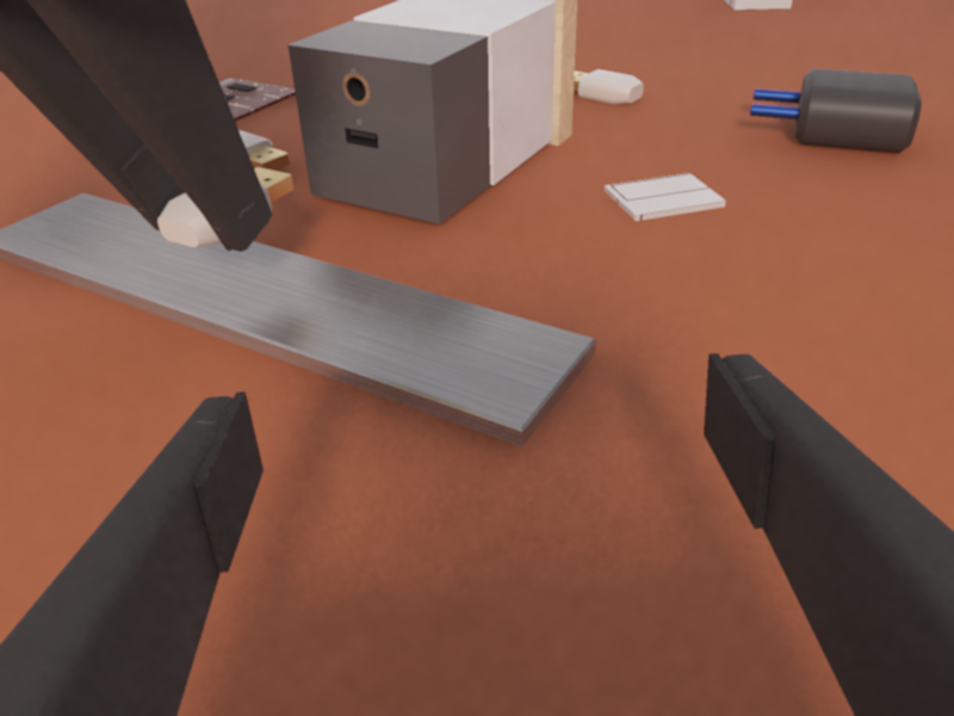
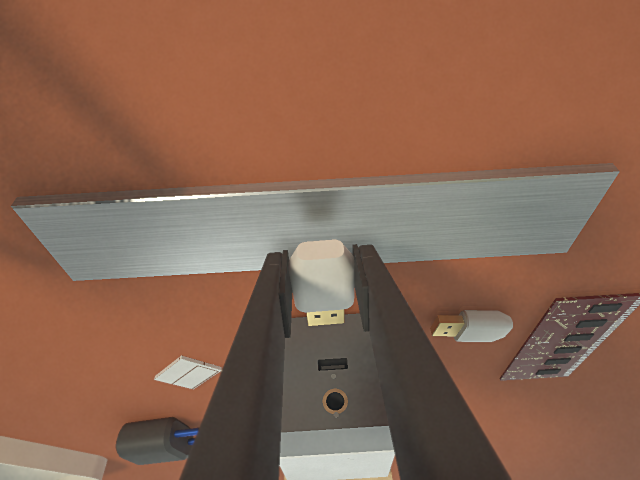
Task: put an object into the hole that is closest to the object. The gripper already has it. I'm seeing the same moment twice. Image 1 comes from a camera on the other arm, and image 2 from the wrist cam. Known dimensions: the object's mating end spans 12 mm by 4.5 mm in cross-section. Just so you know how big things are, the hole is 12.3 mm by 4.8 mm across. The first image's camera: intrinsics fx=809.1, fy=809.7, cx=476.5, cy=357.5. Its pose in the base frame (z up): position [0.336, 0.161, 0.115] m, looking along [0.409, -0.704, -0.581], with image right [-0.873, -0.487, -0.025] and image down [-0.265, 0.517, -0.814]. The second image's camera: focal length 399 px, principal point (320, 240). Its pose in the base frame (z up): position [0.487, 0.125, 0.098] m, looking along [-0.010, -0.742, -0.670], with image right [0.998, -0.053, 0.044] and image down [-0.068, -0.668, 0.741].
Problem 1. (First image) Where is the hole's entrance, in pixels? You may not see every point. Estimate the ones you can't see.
(361, 138)
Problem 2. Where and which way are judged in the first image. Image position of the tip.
(275, 178)
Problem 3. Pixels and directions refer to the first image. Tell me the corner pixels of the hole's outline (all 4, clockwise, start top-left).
(344, 127), (377, 133), (378, 149), (346, 142)
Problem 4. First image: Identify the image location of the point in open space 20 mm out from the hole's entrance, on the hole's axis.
(321, 160)
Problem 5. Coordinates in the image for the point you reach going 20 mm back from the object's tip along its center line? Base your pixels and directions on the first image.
(223, 206)
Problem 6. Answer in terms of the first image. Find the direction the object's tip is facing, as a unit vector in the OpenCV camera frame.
[0.49, -0.52, 0.70]
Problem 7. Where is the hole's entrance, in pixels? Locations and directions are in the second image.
(332, 364)
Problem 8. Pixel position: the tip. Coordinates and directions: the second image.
(325, 318)
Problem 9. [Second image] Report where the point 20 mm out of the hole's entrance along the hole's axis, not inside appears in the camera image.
(331, 341)
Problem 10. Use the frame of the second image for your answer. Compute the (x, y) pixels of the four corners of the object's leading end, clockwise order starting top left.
(307, 314), (343, 311), (344, 323), (308, 326)
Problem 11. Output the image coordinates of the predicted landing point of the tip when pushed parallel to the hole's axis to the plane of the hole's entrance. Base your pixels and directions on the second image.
(330, 370)
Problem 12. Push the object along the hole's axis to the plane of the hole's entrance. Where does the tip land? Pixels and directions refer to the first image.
(364, 130)
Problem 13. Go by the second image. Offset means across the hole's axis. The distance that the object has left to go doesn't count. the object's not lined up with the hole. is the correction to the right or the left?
to the right
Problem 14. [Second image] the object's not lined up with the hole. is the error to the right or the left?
to the left
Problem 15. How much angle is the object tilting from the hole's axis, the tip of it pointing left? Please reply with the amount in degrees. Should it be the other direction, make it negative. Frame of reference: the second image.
0
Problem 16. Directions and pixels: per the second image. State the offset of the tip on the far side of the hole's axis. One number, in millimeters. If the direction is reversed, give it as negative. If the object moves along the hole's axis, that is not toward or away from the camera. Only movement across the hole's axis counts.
-2.7
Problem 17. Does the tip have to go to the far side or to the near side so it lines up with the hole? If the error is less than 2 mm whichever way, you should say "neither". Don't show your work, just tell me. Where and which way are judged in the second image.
Far side
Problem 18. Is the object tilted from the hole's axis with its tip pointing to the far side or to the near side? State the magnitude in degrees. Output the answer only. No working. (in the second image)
0°
